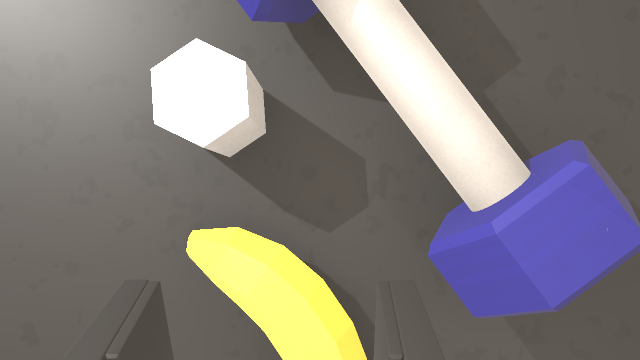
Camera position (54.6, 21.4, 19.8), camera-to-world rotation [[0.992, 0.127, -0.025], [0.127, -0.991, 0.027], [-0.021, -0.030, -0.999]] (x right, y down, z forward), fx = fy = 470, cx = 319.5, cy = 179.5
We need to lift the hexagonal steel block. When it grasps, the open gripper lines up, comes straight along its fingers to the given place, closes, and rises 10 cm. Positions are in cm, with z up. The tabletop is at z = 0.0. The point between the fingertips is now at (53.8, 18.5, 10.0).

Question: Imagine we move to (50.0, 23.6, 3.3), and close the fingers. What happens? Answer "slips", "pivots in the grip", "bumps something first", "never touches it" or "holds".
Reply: holds

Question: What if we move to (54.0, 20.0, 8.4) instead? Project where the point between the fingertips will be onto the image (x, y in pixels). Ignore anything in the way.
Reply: (297, 249)

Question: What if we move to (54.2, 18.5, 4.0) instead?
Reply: (306, 276)

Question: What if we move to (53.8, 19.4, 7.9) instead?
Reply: (286, 266)

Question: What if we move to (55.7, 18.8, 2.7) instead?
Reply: (351, 267)

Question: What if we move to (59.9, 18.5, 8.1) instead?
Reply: (529, 336)

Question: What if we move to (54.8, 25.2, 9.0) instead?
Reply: (356, 31)

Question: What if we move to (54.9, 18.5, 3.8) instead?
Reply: (327, 278)

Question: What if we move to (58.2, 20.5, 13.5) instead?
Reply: (592, 294)
